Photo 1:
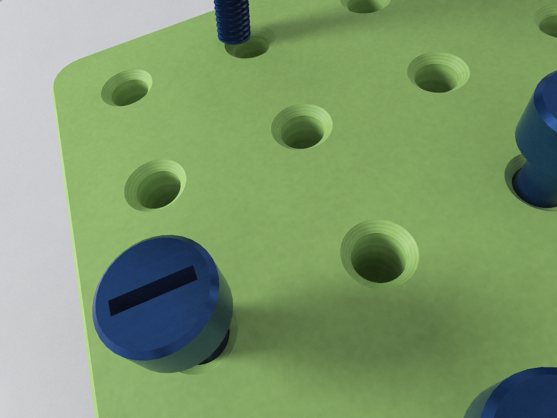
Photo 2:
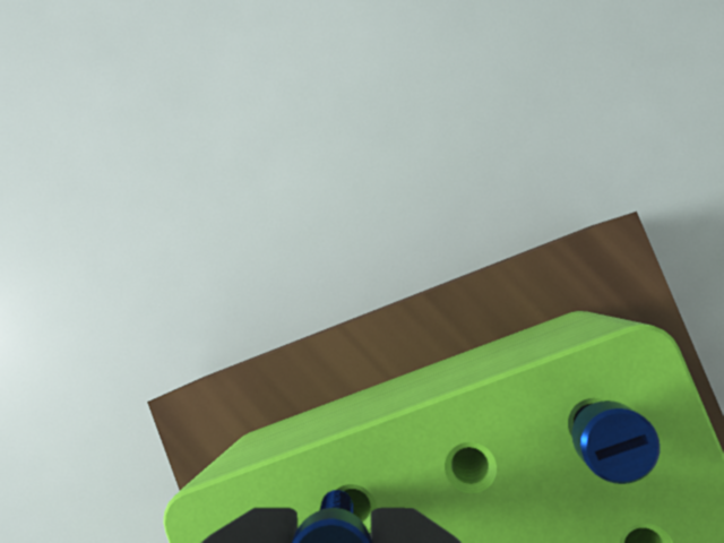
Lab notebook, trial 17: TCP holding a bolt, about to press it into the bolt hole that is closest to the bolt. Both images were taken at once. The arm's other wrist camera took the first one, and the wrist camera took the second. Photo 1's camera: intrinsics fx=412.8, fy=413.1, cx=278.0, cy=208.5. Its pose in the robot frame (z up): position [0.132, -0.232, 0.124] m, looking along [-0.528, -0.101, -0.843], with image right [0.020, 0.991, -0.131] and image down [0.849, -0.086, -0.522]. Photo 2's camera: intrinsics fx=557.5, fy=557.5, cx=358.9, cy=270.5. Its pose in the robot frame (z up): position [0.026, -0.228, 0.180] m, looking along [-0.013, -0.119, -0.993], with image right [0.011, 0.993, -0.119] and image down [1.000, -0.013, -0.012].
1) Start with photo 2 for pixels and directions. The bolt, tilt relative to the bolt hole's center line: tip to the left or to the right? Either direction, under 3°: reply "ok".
Left

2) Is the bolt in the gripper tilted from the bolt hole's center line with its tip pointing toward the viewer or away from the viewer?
Away

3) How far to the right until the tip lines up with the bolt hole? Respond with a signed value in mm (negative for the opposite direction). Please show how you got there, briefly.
Tip at (336, 506), bolt hole at (352, 509)
Gap along the axis ≈ 0.7 mm
Pushed straight in, it lands at (337, 504)
Its miss has a component of 15.3 px to the left
Scale that way ≈ 5.52 px/mm
Offset = 15.3 / 5.52 = 2.8 mm
Answer: 2.8
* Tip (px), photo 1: (234, 37)
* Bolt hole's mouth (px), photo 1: (249, 41)
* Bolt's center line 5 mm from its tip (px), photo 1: (231, 8)
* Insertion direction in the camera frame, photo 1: [0.13, 0.52, 0.84]
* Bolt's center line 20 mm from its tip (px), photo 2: (333, 541)
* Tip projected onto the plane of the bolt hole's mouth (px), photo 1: (235, 40)
